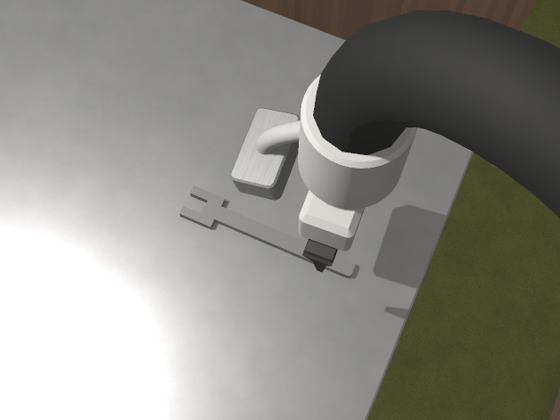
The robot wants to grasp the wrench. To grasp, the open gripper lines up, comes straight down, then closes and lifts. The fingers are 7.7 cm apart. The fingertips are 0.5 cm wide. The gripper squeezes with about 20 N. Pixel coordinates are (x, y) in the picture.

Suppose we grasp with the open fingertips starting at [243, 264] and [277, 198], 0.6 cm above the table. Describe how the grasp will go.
It's held firmly, and lifts cleanly.
